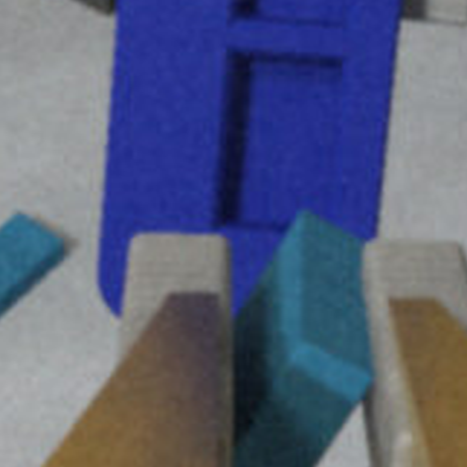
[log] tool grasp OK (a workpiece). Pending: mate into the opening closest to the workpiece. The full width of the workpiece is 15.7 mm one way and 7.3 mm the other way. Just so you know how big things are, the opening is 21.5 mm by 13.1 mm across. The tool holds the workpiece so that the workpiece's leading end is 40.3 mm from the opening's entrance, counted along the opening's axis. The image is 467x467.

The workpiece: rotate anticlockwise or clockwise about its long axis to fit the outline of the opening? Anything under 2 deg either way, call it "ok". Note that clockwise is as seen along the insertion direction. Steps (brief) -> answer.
Across its leading end, its midline runs from [263, 269] to [327, 303]
Matched to the opening, that would run from [258, 283] to [331, 290]
So it's rolled about 24° clockwise
Answer: Anticlockwise
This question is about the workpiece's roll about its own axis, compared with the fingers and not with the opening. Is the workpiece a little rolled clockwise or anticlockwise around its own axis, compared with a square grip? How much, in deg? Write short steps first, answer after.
Across its leading end, its midline runs from [263, 269] to [327, 303]
Square in the fingers, that would run from [258, 285] to [332, 288]
So it's rolled about 28° clockwise
Answer: Clockwise, 28 deg
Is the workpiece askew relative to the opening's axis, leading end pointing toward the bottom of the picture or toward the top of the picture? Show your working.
Leading end at [295, 286]
20 mm back along its center line: [293, 387]
If it were straight, that would be at [300, 353]
The difference has a component of 35.2 px toward the bottom of the picture
At about 10.7 px/mm, that's 35.2 / 10.7 = 3.3 mm
Its back end leans asin(3.3 / 20) = 9° that way, so its leading end points toward the top of the picture
Answer: Up
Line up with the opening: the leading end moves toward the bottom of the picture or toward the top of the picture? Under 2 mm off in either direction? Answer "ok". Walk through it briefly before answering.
Leading end at [295, 286], opening at [280, 147]
Gap along the axis ≈ 40.3 mm
Pushed straight in, it lands at [287, 187]
Its miss has a component of 39.6 px toward the bottom of the picture
Scale that way ≈ 8.1 px/mm
Offset = 39.6 / 8.1 = 4.9 mm
Answer: Up
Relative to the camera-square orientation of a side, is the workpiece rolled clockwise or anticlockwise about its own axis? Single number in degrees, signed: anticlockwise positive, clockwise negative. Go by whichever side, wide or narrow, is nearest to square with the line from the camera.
-29
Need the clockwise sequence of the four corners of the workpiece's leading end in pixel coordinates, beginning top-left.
[302, 207], [367, 241], [288, 363], [224, 330]
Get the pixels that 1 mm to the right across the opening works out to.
8.3
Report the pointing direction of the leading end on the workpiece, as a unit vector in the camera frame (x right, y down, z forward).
[0.07, -0.35, 0.93]
